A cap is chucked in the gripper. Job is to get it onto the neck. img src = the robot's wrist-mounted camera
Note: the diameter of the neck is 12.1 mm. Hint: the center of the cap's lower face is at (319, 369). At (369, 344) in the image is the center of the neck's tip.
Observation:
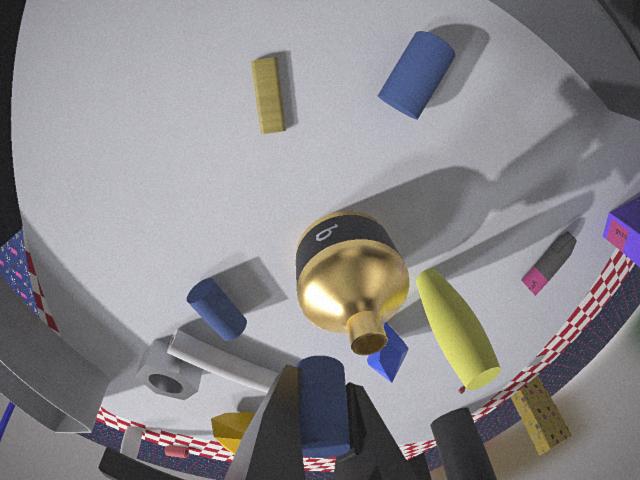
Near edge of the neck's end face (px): (368, 333)
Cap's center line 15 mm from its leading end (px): (319, 407)
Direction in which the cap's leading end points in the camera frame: [0.00, -0.46, 0.89]
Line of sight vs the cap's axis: 54°
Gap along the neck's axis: 1 mm
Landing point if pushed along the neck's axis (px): (319, 367)
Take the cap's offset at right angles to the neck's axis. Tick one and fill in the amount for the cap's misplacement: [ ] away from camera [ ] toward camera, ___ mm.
Away from camera, 8 mm
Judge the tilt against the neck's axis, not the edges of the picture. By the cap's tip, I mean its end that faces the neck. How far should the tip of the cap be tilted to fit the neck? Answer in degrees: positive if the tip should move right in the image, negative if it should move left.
-5°
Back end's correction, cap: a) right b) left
a
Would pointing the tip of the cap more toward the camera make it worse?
No
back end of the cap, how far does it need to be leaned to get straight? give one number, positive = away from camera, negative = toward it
+5°
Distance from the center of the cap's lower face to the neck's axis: 19 mm
